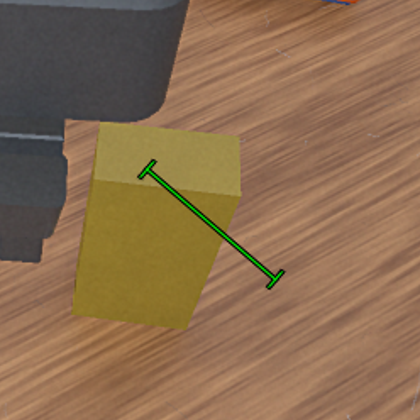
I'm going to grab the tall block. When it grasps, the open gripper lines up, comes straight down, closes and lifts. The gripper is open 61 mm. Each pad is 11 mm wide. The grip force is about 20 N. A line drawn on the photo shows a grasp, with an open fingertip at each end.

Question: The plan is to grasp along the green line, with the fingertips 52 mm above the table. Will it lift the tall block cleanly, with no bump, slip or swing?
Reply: No.
